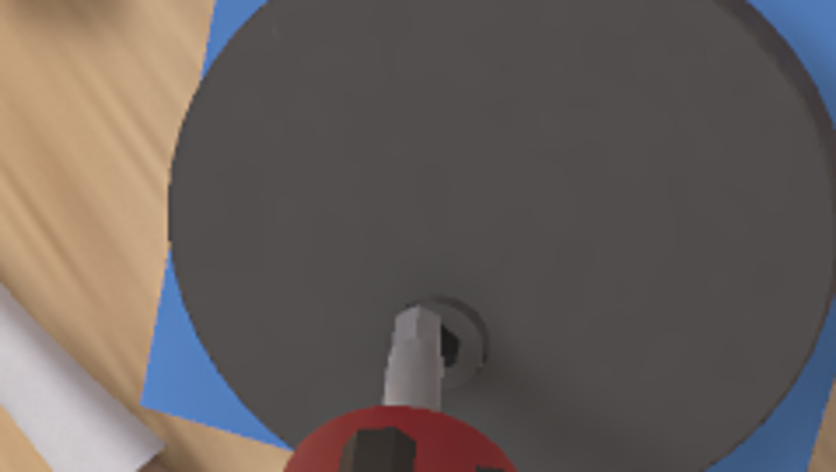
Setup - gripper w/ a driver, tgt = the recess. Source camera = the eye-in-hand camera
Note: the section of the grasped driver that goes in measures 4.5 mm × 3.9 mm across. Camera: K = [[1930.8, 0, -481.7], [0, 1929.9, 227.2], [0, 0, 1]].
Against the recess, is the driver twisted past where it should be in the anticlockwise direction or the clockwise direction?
anticlockwise
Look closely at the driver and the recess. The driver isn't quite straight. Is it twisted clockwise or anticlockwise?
anticlockwise
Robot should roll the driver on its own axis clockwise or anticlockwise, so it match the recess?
clockwise
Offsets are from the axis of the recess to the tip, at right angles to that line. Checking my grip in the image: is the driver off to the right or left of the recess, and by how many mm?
Left, 1 mm
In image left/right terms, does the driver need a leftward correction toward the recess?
No
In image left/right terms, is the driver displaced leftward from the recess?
Yes
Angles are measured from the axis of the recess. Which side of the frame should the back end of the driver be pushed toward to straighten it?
Left
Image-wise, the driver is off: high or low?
High
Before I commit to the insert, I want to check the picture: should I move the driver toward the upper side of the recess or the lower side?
Move it toward the lower side in the picture.
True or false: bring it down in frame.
True
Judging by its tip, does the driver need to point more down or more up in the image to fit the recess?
down
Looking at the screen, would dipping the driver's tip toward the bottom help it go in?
Yes
